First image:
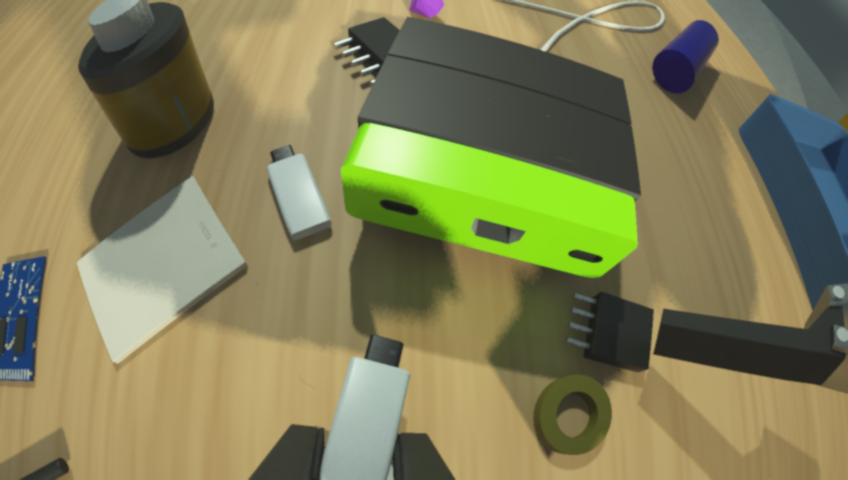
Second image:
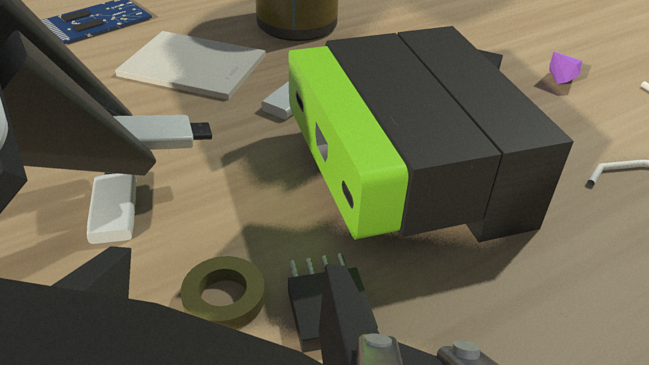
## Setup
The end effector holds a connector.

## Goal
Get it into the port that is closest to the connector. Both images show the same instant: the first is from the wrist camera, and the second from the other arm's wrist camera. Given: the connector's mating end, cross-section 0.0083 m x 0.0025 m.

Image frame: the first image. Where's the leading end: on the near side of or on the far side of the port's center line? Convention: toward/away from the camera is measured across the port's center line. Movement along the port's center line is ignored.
Far side
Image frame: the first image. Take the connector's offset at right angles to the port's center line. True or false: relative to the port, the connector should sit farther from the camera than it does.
False
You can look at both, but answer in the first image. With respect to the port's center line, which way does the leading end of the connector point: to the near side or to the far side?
Far side
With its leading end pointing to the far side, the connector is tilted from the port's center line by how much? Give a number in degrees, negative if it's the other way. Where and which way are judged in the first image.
9
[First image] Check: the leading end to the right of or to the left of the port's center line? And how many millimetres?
Right, 6.1 mm
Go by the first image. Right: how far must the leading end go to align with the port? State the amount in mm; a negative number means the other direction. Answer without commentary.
-6.1
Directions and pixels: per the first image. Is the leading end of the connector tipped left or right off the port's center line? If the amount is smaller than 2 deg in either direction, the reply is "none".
none
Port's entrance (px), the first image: (399, 207)
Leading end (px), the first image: (387, 339)
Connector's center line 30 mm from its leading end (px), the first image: (356, 462)
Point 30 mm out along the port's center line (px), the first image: (367, 313)
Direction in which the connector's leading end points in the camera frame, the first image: [0.19, -0.78, 0.60]
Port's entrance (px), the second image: (299, 101)
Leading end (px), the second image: (210, 130)
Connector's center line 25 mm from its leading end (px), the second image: (135, 132)
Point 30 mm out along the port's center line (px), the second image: (218, 112)
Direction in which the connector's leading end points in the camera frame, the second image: [0.93, -0.06, 0.36]
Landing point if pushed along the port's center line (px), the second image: (304, 117)
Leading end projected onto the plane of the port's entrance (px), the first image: (419, 218)
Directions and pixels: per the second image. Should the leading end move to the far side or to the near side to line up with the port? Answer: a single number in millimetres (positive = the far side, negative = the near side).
3.2
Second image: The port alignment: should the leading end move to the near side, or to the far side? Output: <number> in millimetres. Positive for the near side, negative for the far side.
-3.2
